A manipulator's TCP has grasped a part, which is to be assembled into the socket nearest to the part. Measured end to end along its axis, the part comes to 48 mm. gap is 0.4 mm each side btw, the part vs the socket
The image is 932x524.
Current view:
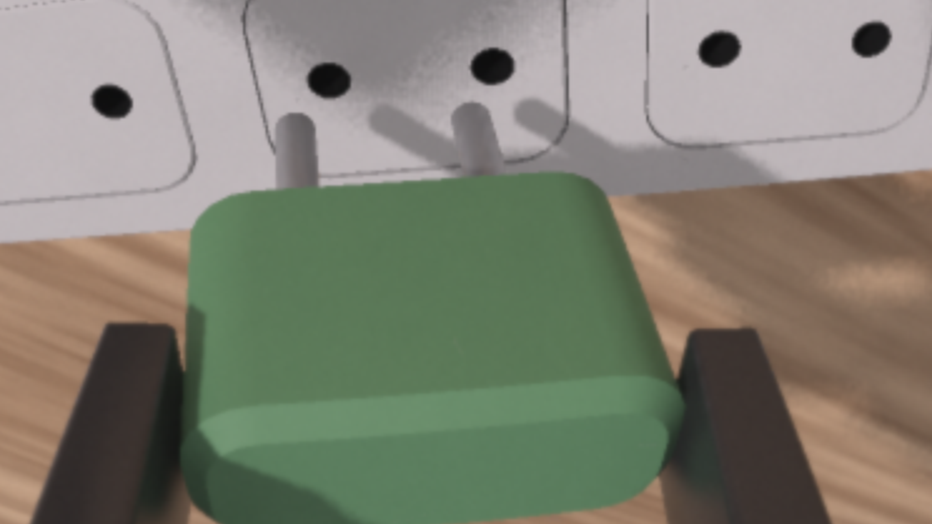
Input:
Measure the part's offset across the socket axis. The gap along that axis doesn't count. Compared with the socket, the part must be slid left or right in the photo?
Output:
Right
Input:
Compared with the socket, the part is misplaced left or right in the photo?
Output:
Left
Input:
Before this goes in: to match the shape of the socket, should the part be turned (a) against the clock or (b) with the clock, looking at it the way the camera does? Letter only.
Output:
a
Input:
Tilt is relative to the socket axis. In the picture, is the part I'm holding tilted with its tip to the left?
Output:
Yes
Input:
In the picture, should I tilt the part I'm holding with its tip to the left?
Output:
No
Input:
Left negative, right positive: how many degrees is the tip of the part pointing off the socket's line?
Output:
-7°
